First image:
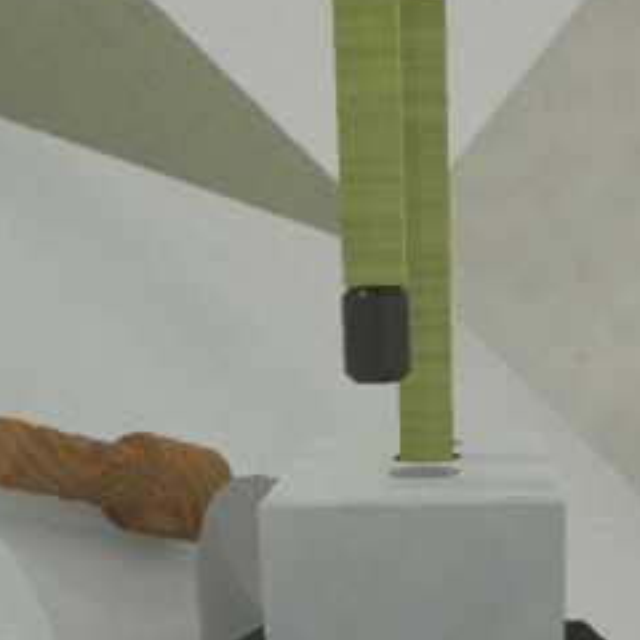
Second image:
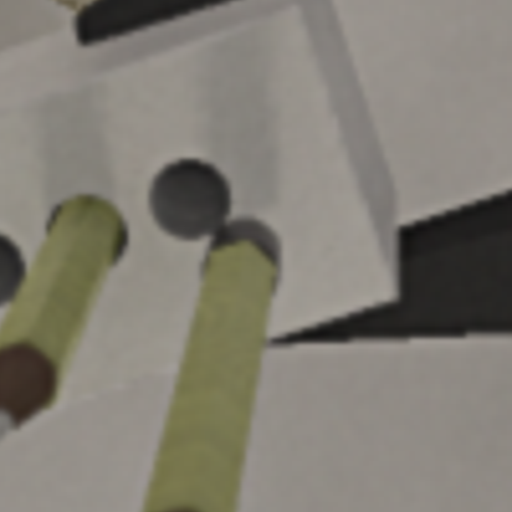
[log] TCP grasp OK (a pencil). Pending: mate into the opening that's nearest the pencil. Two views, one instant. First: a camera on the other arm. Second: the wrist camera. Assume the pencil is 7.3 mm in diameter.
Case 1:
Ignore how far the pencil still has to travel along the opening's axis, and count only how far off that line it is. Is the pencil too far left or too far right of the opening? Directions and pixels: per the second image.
right
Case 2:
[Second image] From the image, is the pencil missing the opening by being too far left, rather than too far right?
No
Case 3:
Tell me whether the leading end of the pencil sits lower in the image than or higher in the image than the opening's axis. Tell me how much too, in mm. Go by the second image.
lower, 2.6 mm
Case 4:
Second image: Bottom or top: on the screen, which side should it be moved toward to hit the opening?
top
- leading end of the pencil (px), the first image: (378, 381)
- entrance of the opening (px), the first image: (424, 472)
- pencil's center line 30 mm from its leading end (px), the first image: (368, 79)
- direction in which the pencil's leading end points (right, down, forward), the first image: [0.02, 0.96, 0.27]
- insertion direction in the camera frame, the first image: [0.02, 0.96, 0.27]
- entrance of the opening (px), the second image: (190, 199)
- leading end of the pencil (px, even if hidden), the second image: (245, 251)
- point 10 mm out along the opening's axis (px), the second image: (182, 222)
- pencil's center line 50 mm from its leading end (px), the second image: (212, 405)
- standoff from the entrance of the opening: 10.6 mm
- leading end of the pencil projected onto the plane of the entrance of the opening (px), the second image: (250, 226)
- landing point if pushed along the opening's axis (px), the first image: (381, 480)
